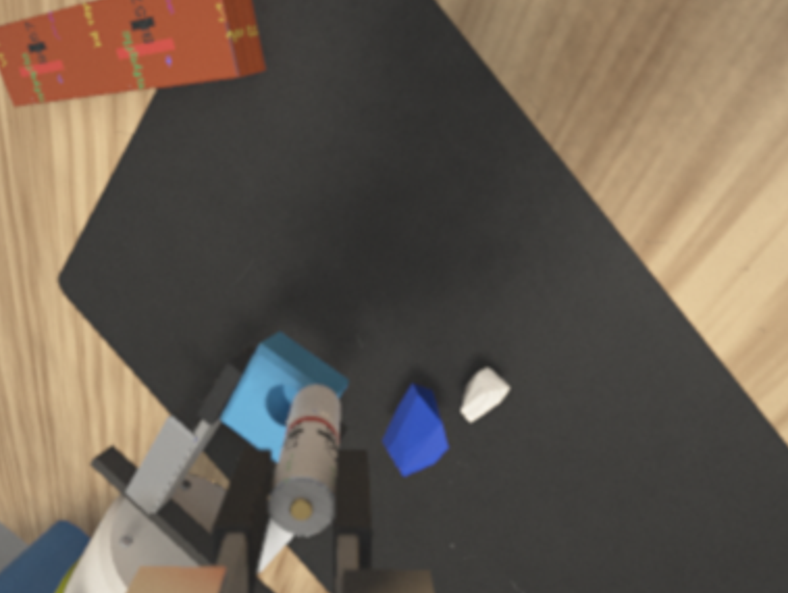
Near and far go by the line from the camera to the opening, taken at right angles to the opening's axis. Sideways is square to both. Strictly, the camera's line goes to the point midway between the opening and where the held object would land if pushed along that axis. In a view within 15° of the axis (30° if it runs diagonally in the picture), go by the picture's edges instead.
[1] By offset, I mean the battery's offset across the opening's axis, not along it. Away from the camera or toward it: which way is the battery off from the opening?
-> toward
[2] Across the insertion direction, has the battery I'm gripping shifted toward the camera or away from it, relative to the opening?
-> It has shifted toward the camera.
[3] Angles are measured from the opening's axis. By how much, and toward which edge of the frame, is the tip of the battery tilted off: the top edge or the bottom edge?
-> 14° toward the top edge
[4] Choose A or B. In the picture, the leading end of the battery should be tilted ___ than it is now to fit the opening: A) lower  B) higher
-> A
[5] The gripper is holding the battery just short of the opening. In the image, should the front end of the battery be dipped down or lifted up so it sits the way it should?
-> down
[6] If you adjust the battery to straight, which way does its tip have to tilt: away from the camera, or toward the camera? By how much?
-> Toward the camera, 13 degrees
